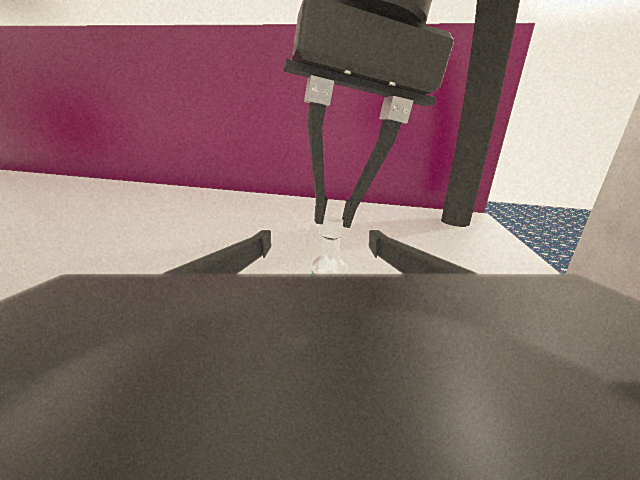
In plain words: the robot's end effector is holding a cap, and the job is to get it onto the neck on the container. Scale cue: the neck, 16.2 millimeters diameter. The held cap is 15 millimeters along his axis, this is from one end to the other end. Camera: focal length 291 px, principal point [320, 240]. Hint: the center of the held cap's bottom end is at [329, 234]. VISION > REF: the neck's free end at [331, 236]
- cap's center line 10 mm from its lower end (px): [331, 224]
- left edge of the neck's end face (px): [322, 236]
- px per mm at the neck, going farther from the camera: 0.4
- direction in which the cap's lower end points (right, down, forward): [-0.19, 0.92, 0.34]
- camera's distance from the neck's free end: 26.7 cm
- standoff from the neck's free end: 2.6 mm
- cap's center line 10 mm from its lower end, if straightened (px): [330, 223]
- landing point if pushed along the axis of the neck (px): [329, 237]
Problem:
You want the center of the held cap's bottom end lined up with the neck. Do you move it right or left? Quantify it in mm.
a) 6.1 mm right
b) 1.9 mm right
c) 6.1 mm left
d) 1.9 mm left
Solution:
b
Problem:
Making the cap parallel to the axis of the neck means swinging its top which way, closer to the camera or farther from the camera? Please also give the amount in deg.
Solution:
closer, 2°
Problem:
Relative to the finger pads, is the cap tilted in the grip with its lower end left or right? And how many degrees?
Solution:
0°
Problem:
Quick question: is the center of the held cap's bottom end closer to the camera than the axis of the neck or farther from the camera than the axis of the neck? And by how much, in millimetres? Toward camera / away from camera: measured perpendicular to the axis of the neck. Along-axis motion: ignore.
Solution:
Unclear from this view: somewhere between 8.0 mm closer and 3.0 mm farther. I'd look again from closer, or from another side.
